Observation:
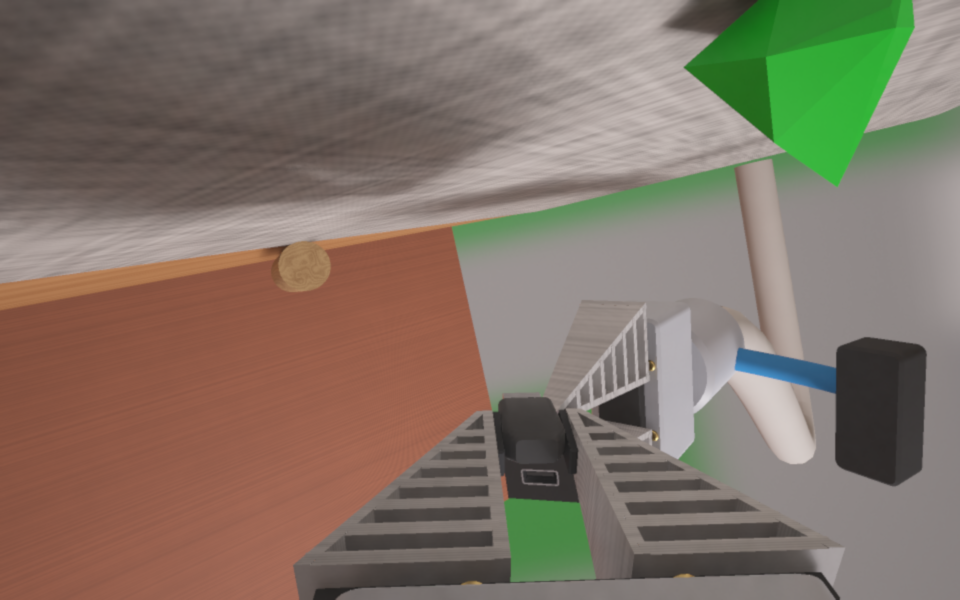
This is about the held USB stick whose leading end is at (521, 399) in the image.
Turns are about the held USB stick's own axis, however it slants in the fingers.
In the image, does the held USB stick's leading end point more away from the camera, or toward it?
away
